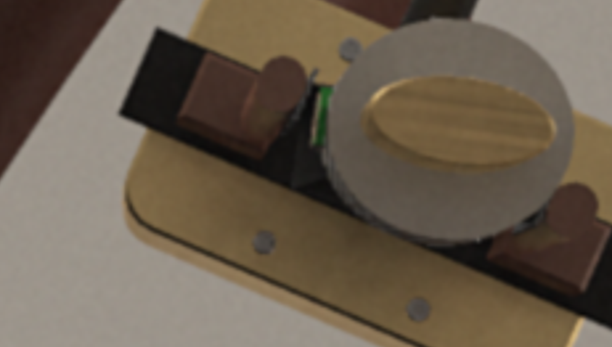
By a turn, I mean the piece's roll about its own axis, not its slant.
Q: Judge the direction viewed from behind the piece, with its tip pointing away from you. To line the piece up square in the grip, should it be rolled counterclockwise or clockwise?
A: Counterclockwise

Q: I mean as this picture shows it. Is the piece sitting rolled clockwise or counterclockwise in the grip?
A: Counterclockwise

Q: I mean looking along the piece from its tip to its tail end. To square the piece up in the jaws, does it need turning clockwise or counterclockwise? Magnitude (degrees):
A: 16° clockwise

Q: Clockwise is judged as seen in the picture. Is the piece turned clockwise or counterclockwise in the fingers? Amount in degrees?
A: 16° counterclockwise
